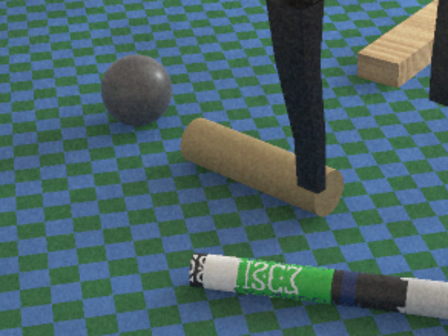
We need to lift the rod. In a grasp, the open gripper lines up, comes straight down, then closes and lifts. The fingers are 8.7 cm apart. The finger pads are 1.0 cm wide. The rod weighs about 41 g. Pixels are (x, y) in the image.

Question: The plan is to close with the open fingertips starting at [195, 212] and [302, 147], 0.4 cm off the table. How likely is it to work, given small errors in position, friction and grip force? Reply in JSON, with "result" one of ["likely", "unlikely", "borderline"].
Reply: {"result": "likely"}
